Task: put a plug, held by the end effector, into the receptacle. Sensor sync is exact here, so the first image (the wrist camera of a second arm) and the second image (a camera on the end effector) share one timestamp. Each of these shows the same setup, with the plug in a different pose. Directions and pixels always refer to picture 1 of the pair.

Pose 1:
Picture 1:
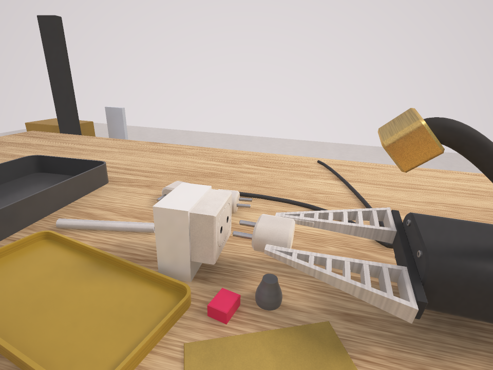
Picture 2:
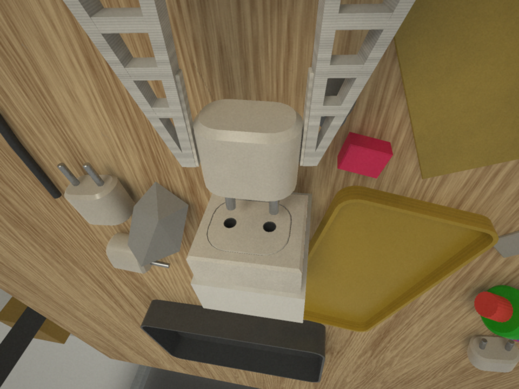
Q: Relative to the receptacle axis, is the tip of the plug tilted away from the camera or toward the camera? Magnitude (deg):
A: 3° away
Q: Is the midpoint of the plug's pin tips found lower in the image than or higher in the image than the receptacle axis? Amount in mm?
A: 1.2 mm lower
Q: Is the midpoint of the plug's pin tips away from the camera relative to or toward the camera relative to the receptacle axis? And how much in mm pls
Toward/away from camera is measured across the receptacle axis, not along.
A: 2.1 mm toward
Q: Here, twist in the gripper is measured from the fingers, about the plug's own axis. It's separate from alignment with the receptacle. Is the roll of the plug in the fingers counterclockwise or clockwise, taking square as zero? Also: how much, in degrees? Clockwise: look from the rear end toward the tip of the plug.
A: 8° clockwise
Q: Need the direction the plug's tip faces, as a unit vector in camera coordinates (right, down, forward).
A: [-0.96, -0.14, 0.23]

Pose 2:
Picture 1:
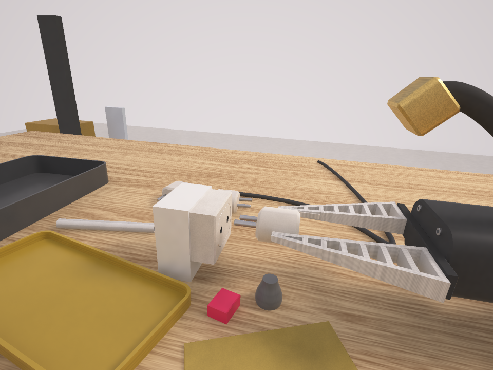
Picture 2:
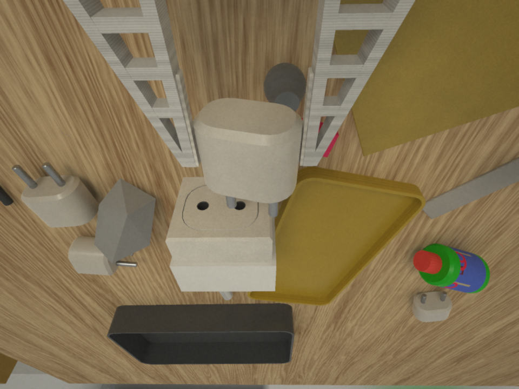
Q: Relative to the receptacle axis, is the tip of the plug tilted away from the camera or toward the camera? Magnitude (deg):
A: 0°
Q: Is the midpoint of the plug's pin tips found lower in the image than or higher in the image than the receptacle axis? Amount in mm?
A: 5.3 mm higher
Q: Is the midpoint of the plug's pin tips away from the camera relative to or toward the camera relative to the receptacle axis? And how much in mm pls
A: 22.3 mm toward
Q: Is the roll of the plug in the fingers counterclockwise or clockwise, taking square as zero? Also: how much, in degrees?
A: 15° clockwise
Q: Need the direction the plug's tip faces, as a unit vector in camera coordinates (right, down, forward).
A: [-0.98, -0.11, 0.18]
